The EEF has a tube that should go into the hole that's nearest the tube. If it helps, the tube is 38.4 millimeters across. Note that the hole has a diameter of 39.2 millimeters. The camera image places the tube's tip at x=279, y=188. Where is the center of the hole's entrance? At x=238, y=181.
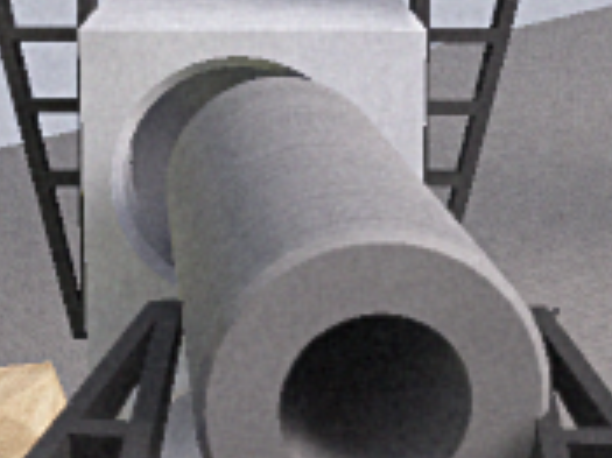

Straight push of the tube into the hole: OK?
Not yet. Swing the tube's back end 5° left, pivoting on its tip. Move the tube 7.0 mm left and 0.8 mm up in the image. Then push it straight in.
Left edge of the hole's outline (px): x=123, y=182
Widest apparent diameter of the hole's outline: 230 px
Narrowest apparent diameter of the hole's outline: 222 px
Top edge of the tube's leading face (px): x=278, y=76
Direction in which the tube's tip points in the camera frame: [-0.13, -0.22, 0.97]
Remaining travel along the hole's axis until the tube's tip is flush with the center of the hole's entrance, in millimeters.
Can't tell exactly from nearly end-on: roughly 0 to 23 mm. A side view would settle it.
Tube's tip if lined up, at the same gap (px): x=238, y=184
